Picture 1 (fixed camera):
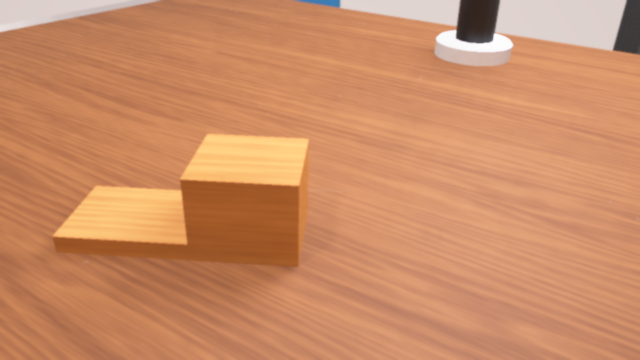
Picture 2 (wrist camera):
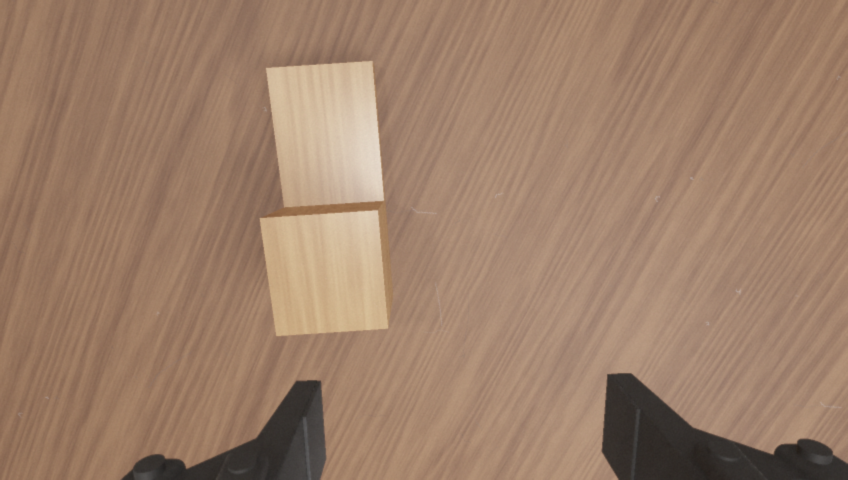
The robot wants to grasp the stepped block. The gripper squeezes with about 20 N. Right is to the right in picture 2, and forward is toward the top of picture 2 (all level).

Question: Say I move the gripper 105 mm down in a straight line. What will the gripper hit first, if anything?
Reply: Nothing
